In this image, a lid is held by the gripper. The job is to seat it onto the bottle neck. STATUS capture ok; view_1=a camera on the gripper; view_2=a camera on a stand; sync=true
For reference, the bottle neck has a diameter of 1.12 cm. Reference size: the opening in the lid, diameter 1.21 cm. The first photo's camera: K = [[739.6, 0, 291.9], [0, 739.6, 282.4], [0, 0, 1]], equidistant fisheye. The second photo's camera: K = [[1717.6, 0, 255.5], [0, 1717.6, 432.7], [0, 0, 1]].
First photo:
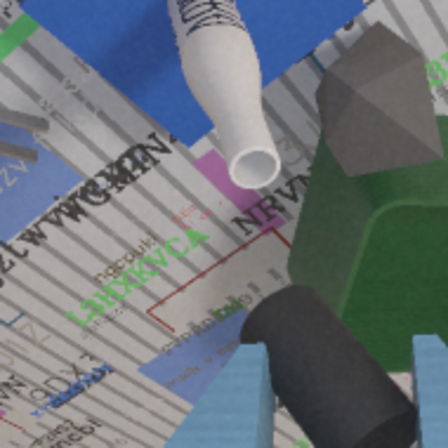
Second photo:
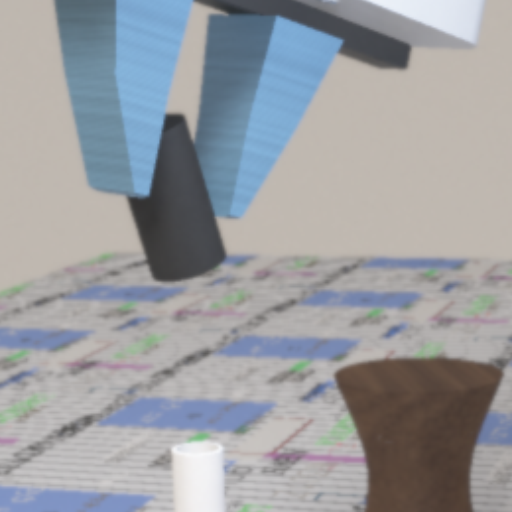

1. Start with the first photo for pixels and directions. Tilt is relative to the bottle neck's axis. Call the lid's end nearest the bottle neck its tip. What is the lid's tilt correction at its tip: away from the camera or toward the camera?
The tip needs 4° away from the camera.

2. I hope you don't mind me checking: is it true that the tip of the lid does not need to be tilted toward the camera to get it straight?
Yes
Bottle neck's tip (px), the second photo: [197, 448]
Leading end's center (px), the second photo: [189, 266]
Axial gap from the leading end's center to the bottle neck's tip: 38.7 mm

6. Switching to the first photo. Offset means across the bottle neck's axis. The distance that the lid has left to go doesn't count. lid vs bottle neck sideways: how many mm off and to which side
4.4 mm, left

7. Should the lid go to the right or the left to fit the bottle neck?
It should go to the right.

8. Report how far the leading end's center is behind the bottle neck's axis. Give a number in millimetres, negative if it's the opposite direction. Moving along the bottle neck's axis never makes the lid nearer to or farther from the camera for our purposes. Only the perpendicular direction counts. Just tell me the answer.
4.2

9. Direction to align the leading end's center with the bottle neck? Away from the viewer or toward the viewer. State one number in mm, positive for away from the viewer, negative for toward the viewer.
-4.2
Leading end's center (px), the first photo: [279, 320]
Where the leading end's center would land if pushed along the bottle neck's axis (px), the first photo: [240, 189]
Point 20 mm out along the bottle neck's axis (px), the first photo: [275, 229]
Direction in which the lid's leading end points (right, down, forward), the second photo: [0.27, 0.87, 0.41]
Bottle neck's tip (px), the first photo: [255, 168]
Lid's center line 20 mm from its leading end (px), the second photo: [162, 179]
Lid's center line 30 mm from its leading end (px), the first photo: [376, 442]
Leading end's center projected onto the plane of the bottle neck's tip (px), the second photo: [196, 441]
